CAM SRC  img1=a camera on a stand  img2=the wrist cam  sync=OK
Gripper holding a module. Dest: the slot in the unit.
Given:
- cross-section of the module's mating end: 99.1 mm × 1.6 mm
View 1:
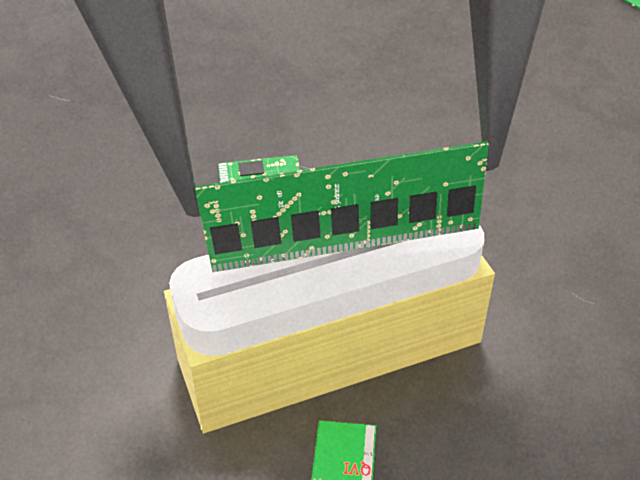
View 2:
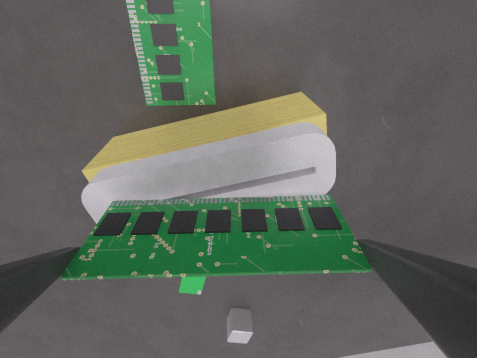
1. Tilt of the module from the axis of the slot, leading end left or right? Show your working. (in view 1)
Leading end at x=347, y=249
30 mm back along its center line: x=344, y=188
If it were straight, that would be at x=348, y=188
The difference has a component of 4.0 px left
At about 2.94 px/mm, that's 4.0 / 2.94 = 1.4 mm
Its rear end leans asin(1.4 / 30) = 3° that way, so its leading end points right
Answer: Right
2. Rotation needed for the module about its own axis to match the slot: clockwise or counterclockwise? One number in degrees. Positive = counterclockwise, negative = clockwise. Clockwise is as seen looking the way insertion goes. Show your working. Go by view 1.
Across its leading end, its midline runs from x=219, y=270 to x=471, y=229
Matched to the slot, that would run from x=224, y=288 to x=462, y=212
So it's rolled about 11° clockwise
Answer: +11
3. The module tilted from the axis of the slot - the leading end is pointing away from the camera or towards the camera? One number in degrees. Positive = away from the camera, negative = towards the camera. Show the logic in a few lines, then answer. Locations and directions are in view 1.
If it were straight, the module would be seen about 44° from end-on
It's seen about 44° from end-on
Its rear end leans 44 - 44 = 0°
Answer: 0
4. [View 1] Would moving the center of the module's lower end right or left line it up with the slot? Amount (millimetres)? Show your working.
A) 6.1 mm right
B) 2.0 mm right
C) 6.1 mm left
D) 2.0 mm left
Leading end at x=347, y=249, slot at x=330, y=259
Gap along the axis ≈ 4.4 mm
Pushed straight in, it lands at x=346, y=257
Its miss has a component of 16.6 px right
Scale that way ≈ 2.71 px/mm
Offset = 16.6 / 2.71 = 6.1 mm
Answer: C
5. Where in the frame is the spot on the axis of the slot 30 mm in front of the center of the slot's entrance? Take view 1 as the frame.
x=330, y=198
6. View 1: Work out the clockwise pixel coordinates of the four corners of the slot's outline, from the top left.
x=197, y=293, x=449, y=221, x=453, y=227, x=200, y=300
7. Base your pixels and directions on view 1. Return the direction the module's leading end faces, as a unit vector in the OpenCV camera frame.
[0.05, 0.70, 0.71]
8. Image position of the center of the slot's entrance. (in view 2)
x=208, y=193
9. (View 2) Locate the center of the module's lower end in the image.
x=221, y=199
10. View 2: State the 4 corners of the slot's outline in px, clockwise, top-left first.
x=107, y=211, x=314, y=166, x=314, y=173, x=111, y=217
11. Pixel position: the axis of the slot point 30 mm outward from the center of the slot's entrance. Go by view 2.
x=204, y=240
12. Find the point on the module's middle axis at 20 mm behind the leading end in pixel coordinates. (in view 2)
x=219, y=229
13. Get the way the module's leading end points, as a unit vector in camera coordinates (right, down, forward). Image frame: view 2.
[-0.01, -0.53, 0.85]
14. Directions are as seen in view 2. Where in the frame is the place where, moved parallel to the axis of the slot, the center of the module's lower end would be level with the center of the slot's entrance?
x=221, y=193
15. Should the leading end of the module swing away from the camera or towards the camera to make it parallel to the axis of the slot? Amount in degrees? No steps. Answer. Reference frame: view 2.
0 deg
